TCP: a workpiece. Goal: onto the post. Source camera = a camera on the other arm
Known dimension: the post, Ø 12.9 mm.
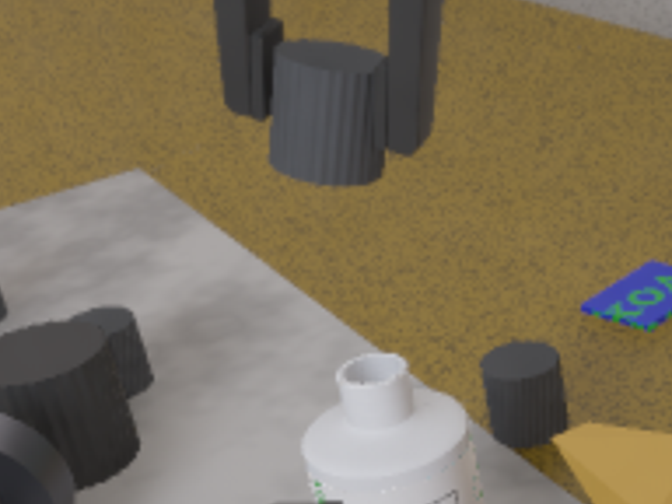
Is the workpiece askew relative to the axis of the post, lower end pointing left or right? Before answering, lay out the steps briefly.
Lower end at [326, 166]
10 mm back along its center line: [330, 108]
If it were straight, that would be at [313, 109]
The difference has a component of 17.0 px right
At about 6.21 px/mm, that's 17.0 / 6.21 = 2.7 mm
Its tail end leans asin(2.7 / 10) = 16° that way, so its lower end points left
Answer: Left
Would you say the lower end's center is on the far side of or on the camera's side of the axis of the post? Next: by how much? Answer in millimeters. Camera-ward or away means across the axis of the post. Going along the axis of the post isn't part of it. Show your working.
Lower end at [326, 166], post at [371, 369]
Gap along the axis ≈ 39.2 mm
Pushed straight on, it lands at [371, 369]
Its miss has a component of 0.2 px away from the camera
Scale that way ≈ 2.58 px/mm
Offset = 0.2 / 2.58 = 0.1 mm
Answer: 0.1 mm to the far side
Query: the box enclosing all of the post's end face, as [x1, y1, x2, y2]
[336, 352, 406, 387]
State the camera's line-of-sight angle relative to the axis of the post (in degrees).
62
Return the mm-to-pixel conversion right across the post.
5.6
